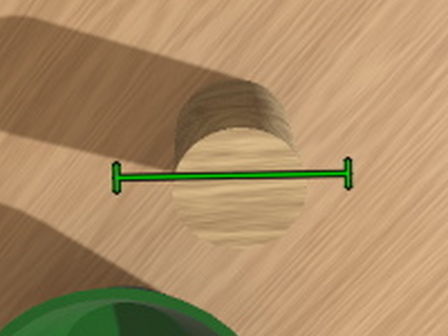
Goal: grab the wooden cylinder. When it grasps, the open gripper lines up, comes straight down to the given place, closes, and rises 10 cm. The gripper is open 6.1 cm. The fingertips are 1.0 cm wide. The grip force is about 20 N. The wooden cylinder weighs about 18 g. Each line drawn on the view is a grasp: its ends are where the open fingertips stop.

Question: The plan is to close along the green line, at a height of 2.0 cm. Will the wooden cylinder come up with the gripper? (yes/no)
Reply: yes
